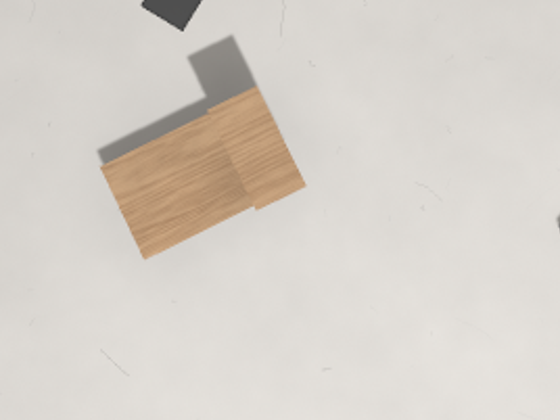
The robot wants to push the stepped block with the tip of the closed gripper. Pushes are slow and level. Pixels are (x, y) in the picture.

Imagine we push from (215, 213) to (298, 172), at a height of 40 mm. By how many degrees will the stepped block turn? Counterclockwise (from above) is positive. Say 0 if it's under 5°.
33

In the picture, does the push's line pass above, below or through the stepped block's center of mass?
Below it

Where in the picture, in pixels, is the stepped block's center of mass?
(224, 162)

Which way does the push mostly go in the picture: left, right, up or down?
right
